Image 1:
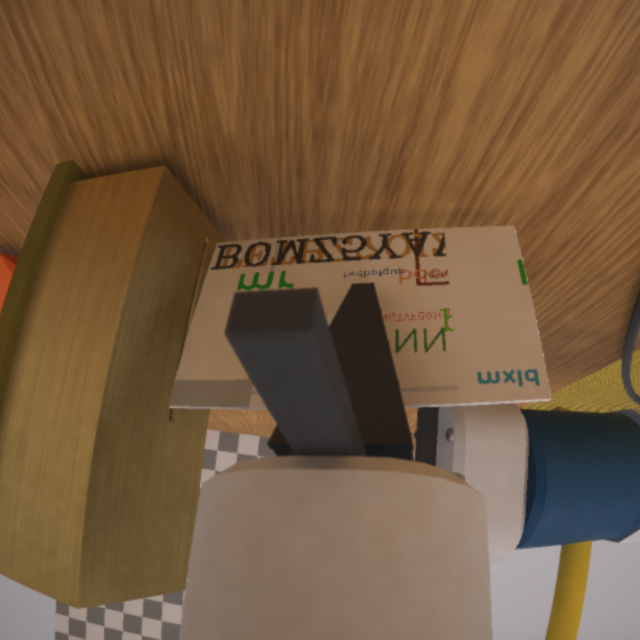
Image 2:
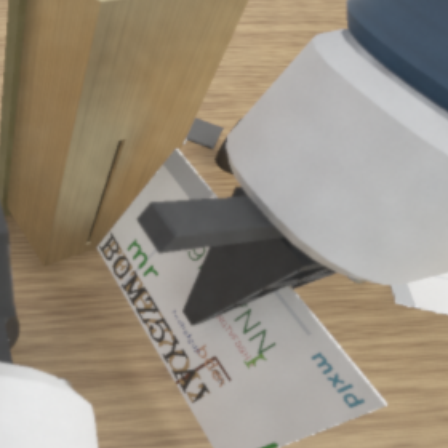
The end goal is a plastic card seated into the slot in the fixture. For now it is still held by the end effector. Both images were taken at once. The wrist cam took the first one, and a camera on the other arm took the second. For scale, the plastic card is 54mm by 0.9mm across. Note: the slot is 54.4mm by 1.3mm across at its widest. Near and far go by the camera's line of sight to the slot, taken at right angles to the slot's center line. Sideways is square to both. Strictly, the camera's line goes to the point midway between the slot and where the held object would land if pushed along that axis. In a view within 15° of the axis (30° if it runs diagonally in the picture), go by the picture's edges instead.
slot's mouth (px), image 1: (188, 324)
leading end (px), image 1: (193, 315)
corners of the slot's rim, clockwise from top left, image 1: (205, 242), (207, 244), (173, 416), (171, 415)
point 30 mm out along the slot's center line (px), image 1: (286, 325)
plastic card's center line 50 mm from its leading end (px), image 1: (384, 307)
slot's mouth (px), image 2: (103, 198)
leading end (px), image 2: (132, 203)
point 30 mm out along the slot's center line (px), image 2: (151, 258)
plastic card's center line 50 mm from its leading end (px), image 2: (213, 323)
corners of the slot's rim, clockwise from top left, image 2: (119, 144), (122, 143), (90, 241), (87, 242)
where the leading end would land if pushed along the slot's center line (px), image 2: (122, 191)
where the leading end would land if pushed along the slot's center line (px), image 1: (173, 315)
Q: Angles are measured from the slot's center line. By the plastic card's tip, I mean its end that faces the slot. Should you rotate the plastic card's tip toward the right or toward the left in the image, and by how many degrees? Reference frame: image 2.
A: Toward the left, 5°
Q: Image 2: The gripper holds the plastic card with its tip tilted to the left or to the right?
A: The tip is tilted to the right.
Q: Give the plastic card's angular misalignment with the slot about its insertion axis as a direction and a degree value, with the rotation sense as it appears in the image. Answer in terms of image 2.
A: clockwise 16 deg
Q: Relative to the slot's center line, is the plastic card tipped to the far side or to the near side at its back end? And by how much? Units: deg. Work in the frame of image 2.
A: far side, 1°
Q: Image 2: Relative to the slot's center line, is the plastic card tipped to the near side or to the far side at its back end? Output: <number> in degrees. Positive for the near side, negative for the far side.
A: -1
